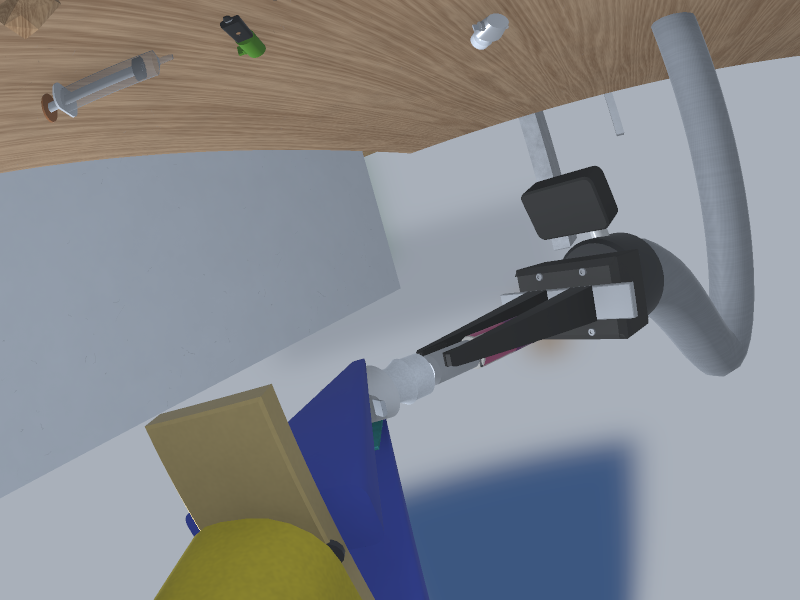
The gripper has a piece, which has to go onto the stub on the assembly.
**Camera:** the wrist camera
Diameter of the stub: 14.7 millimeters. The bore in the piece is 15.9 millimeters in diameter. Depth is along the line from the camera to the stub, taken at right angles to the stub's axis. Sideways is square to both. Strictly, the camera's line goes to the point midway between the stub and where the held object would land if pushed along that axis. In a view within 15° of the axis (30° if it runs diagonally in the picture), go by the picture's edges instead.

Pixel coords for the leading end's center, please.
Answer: (420, 374)
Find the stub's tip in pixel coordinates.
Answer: (427, 371)
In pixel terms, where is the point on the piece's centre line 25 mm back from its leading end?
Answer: (374, 392)
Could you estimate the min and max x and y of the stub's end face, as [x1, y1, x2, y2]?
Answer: [419, 360, 435, 382]
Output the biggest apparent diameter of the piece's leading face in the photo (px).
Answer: 43 px
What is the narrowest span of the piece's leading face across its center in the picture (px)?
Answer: 25 px
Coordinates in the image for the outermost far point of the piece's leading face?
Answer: (409, 378)
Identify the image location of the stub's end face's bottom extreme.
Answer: (431, 382)
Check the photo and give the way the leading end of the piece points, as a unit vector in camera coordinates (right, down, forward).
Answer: [0.79, -0.22, 0.58]
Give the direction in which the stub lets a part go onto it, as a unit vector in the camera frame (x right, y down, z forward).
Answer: [0.79, -0.22, 0.58]
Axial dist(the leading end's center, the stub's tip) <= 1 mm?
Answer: no
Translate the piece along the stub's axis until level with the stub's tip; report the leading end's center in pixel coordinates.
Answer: (432, 369)
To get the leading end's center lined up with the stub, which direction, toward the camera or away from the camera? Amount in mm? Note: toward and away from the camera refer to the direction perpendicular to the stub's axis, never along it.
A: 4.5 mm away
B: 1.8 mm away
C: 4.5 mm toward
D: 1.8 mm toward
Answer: A
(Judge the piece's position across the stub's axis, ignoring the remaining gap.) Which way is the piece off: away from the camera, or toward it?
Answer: toward
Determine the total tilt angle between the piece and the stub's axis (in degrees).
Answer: 0°
